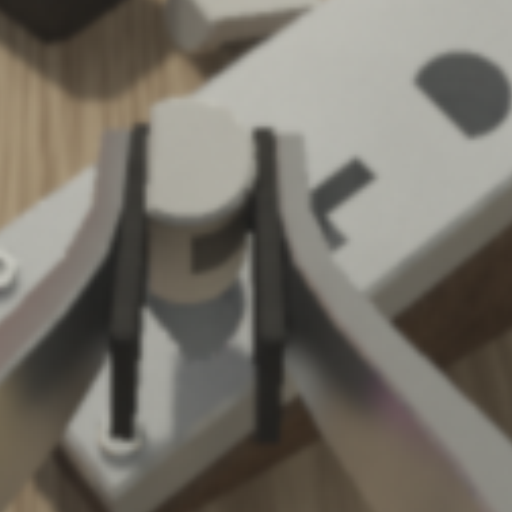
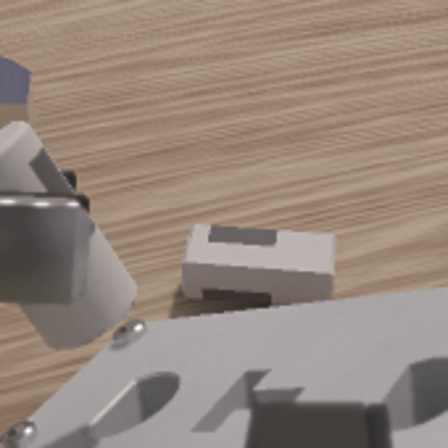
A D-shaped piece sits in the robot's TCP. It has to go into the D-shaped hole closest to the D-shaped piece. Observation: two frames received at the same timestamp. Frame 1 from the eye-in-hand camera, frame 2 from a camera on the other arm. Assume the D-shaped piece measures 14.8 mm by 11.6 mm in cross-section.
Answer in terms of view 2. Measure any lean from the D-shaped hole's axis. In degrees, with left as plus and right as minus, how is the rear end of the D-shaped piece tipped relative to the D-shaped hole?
+5°
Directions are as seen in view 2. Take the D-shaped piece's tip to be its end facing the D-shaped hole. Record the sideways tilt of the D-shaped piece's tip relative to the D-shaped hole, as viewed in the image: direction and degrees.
Right, 5°
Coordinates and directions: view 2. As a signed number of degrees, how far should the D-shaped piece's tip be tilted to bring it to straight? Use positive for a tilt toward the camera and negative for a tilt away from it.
+4°
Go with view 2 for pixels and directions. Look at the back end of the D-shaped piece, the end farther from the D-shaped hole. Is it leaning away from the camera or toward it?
Toward it
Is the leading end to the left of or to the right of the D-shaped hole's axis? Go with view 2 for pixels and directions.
right
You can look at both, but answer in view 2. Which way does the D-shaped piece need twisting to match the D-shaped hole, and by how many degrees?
Counterclockwise, 39°
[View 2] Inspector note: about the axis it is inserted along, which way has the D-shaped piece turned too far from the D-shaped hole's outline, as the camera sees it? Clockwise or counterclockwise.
clockwise
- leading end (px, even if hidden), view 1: (187, 247)
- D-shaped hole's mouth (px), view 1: (186, 303)
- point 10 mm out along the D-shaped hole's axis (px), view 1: (181, 272)
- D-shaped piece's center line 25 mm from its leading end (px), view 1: (187, 170)
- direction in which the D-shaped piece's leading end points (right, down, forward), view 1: [-0.02, 0.45, 0.89]
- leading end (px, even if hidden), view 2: (94, 319)
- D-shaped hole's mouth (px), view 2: (130, 404)
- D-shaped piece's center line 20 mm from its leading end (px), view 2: (14, 202)
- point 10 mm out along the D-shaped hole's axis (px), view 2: (97, 346)
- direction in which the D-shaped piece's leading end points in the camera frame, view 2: [0.52, 0.77, 0.37]
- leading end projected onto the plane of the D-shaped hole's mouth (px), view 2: (140, 401)
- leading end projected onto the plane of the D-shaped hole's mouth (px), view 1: (194, 291)
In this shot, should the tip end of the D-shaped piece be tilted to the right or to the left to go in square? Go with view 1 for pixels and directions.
It should be tilted to the right.
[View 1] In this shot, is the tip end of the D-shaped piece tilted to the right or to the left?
It's tilted to the left.
